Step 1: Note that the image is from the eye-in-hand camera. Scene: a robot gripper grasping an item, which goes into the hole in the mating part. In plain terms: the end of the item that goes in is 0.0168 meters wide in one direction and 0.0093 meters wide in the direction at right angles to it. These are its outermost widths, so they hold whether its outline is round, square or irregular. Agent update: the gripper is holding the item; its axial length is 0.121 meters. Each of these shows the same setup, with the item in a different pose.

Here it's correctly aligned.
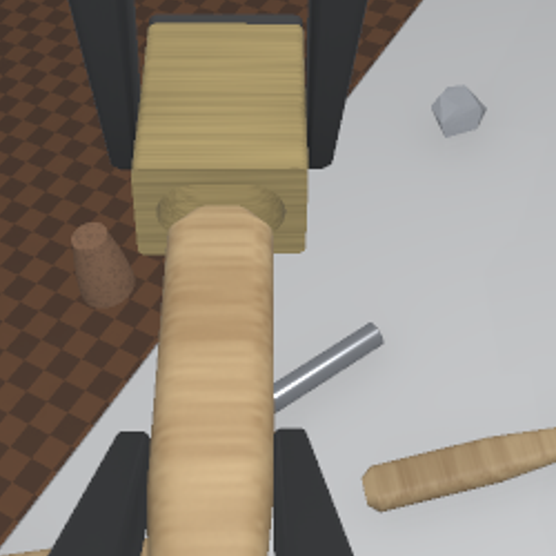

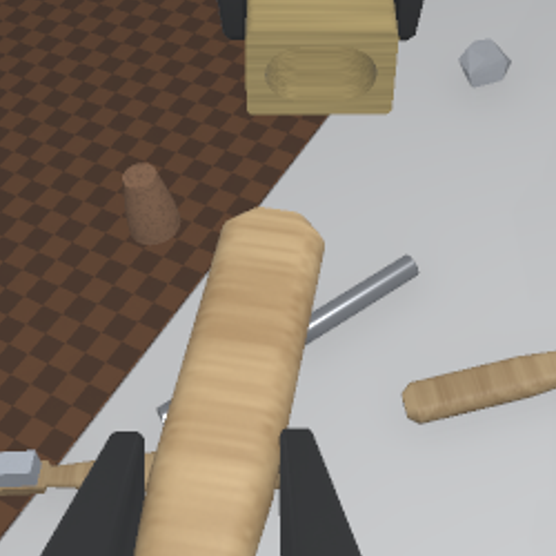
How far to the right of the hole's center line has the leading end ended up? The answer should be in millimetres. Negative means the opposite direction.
-8.3
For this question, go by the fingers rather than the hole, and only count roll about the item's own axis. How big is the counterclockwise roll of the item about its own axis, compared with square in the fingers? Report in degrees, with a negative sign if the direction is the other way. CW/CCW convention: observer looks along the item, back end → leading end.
0
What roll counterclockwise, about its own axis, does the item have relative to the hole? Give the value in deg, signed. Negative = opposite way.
0
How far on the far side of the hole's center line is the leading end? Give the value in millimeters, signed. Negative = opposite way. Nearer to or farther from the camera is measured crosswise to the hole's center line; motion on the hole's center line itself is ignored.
-1.7
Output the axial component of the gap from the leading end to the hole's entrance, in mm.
37.1 mm

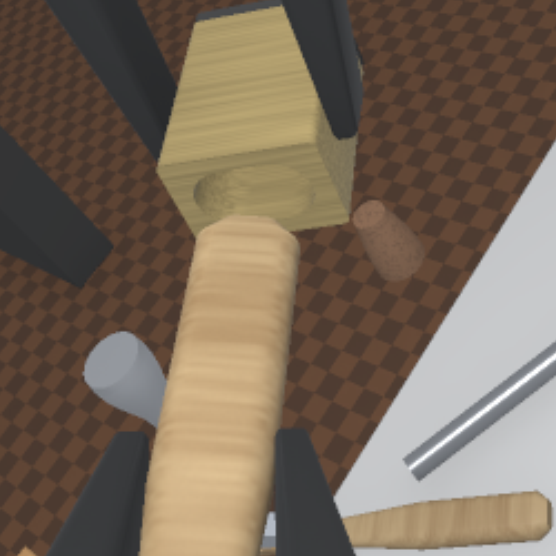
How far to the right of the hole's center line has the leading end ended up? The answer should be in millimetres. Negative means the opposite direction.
0.5
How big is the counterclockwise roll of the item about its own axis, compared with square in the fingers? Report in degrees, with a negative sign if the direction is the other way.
0
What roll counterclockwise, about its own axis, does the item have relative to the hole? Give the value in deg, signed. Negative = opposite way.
-19
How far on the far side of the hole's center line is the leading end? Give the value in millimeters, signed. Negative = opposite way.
0.3
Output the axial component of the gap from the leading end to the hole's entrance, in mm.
6.7 mm

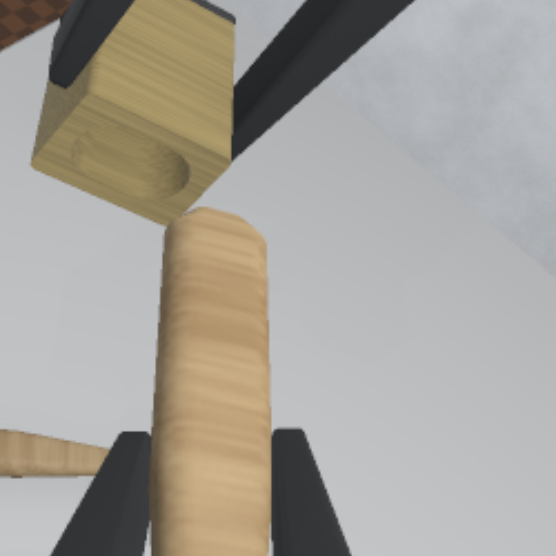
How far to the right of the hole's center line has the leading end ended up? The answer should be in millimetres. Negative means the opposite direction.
14.6
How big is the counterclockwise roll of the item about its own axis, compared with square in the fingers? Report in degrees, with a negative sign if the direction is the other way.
-23
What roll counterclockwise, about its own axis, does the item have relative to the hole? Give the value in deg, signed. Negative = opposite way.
12
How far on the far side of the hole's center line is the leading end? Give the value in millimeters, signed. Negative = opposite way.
0.1
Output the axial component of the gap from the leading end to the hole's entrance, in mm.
11.7 mm

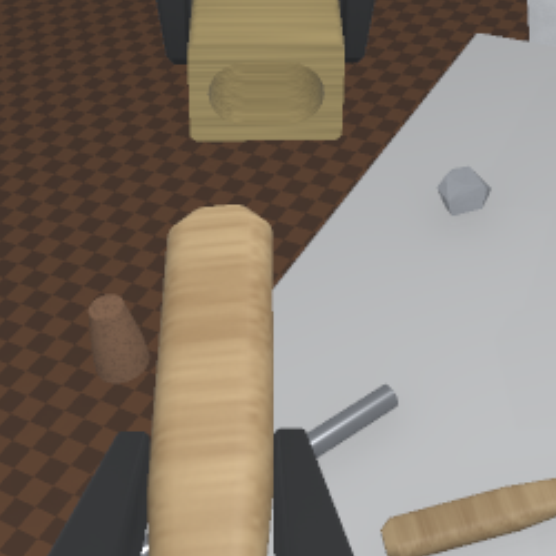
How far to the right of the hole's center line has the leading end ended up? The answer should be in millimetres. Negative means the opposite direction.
-7.5
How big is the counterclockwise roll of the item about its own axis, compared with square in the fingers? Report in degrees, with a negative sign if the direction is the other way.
8
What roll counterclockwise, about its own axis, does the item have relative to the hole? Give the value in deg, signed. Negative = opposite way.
8
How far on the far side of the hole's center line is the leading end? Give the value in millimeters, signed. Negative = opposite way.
4.9
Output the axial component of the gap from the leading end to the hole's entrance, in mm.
28.8 mm

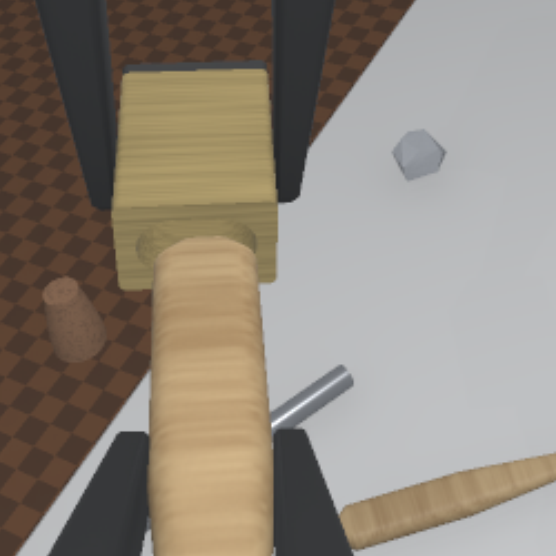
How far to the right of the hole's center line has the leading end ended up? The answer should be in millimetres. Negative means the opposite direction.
1.4
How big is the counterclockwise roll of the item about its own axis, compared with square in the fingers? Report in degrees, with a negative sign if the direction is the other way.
0
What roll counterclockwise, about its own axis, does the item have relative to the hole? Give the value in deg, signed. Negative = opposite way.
0
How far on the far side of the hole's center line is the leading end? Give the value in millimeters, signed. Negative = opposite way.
-7.0
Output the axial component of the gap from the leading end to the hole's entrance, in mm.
7.3 mm

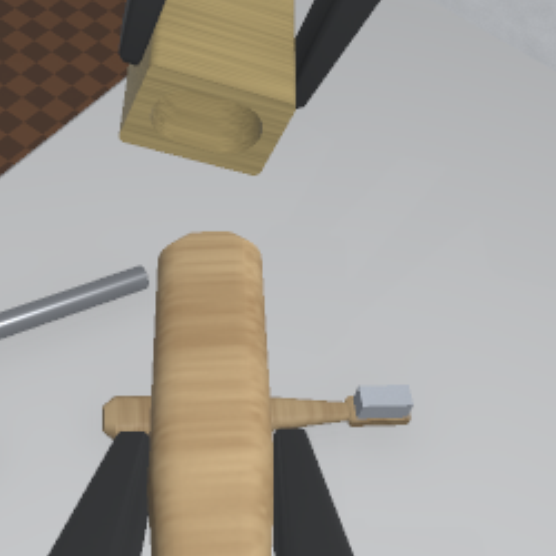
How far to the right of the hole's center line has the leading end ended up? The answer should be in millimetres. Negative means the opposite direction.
1.8
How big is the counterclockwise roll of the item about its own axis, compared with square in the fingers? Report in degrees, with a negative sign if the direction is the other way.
0
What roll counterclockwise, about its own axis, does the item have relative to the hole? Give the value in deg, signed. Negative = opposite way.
21
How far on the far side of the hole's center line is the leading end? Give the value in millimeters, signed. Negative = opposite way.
-0.7
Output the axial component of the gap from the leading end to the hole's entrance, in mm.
28.7 mm
